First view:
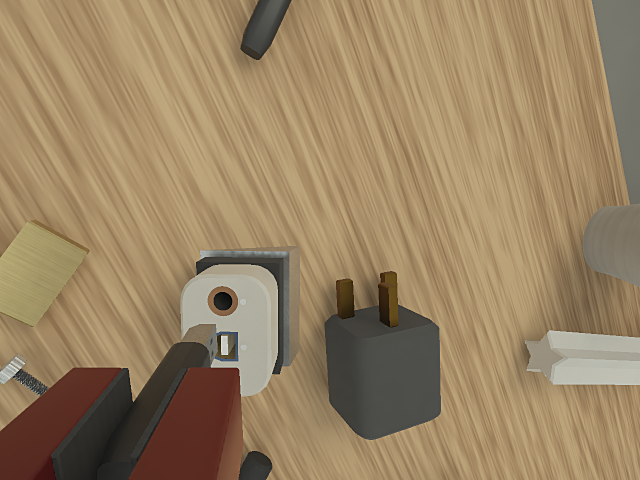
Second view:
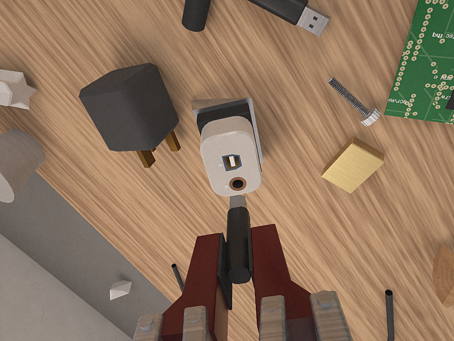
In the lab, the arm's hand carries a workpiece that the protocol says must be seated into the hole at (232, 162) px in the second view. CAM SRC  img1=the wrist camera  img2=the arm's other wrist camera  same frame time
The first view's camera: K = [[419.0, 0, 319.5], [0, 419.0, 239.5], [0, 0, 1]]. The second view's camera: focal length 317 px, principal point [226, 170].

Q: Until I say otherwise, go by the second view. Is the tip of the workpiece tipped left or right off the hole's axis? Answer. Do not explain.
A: right
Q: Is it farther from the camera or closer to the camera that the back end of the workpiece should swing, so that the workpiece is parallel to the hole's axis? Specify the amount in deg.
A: 7° farther
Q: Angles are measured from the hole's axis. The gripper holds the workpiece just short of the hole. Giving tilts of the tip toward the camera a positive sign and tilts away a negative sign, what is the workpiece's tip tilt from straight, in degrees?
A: -7°
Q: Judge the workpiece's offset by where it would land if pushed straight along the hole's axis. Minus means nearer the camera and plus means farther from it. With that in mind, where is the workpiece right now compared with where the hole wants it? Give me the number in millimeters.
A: +10.5 mm
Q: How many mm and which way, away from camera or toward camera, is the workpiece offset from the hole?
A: 10.5 mm away from the camera.
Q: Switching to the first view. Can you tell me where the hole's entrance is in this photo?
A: [223, 346]
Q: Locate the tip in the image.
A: [203, 337]
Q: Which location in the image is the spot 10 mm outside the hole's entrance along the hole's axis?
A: [215, 359]
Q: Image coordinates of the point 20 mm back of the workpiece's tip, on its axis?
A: [180, 379]
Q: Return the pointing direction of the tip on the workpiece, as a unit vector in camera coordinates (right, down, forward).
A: [0.00, -0.26, 0.97]
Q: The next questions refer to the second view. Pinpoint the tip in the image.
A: [238, 201]
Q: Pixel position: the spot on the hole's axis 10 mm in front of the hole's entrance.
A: [233, 173]
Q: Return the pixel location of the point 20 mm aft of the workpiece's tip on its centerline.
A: [238, 226]
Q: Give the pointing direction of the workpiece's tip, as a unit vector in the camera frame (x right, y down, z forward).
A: [0.03, -0.47, 0.88]
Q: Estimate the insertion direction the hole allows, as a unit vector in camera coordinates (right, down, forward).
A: [-0.03, -0.58, 0.82]
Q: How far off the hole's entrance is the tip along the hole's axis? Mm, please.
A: 20.0 mm
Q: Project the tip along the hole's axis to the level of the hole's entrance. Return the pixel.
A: [236, 177]
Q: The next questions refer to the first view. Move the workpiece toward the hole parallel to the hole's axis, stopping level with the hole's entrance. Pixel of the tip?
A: [222, 314]
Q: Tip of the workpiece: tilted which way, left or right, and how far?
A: 2° to the left
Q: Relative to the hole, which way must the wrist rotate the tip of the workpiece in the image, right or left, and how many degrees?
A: Right, 2 degrees
